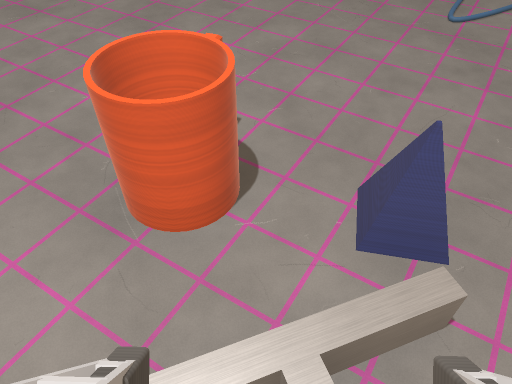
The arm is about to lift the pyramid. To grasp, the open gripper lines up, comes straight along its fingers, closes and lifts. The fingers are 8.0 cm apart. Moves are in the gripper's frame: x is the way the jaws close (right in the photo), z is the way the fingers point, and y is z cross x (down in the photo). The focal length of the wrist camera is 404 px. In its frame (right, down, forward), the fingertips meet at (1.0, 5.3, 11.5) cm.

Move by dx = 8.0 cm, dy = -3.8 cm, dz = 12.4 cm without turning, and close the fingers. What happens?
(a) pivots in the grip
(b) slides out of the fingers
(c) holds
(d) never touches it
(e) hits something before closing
c

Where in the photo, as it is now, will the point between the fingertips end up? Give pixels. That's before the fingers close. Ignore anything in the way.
(415, 218)

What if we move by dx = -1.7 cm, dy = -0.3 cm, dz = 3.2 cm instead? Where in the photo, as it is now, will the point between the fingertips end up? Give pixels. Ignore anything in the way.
(236, 328)

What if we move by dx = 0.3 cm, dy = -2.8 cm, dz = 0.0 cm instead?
(301, 279)

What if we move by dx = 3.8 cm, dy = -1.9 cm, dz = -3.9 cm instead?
(509, 380)

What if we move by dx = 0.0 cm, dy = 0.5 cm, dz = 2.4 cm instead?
(285, 359)

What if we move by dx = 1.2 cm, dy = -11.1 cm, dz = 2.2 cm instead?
(330, 18)

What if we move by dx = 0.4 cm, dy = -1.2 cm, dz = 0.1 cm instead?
(305, 336)

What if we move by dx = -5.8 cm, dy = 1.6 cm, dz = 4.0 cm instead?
(131, 366)

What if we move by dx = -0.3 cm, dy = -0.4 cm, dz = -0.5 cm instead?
(281, 372)
